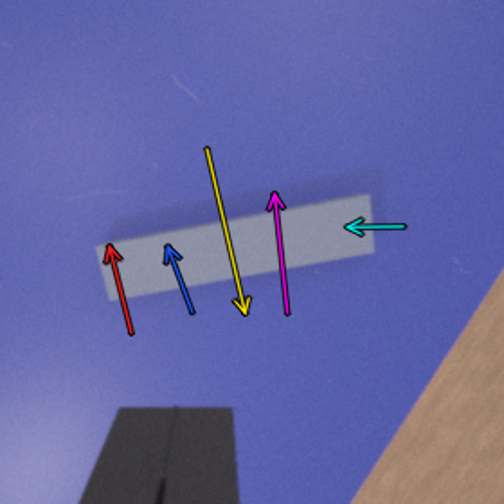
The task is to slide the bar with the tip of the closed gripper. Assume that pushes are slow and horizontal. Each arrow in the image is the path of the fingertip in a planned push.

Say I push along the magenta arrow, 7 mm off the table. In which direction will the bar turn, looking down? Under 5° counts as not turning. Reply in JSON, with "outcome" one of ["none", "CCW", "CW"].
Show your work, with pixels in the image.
The push goes from (287, 313) to (274, 194).
In the image, it goes mostly up.
The center of mass is at (234, 247).
The push's line passes right of the center of mass.
Pushing up, right of the center of mass, turns it counterclockwise.
Answer: {"outcome": "CCW"}
